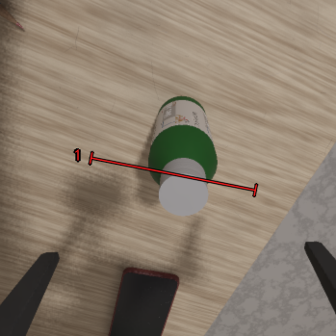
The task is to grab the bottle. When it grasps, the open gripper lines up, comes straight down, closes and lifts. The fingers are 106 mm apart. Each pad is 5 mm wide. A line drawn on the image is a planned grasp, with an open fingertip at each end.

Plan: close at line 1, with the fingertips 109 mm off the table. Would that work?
Yes.
